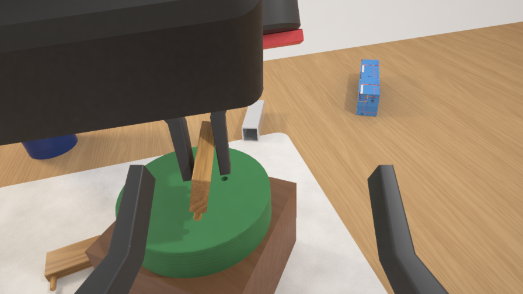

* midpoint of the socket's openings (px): [212, 194]
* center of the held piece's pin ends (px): [200, 194]
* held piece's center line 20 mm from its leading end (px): [203, 171]
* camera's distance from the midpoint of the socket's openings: 21.4 cm
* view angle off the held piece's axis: 38 degrees
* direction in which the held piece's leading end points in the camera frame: [-0.19, 0.72, 0.67]
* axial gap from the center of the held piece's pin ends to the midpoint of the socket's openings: 1.4 cm
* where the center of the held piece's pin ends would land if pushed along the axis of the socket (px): [204, 211]
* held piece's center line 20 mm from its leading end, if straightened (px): [194, 167]
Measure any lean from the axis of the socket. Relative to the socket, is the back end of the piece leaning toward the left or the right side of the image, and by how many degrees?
Toward the right side, 11 degrees
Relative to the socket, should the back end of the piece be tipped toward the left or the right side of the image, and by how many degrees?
Toward the left side, 11 degrees
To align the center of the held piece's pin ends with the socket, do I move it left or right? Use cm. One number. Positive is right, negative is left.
0.7
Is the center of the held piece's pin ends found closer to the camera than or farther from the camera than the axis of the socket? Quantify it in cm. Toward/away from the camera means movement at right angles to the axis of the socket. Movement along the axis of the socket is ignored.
1.4 cm closer
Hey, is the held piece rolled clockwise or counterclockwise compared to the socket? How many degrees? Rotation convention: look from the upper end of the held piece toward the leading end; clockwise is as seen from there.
24 degrees counterclockwise
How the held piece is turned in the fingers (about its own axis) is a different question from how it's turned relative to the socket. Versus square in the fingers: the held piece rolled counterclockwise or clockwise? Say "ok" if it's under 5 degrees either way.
clockwise
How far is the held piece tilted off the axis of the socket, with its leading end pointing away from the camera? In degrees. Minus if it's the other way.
11
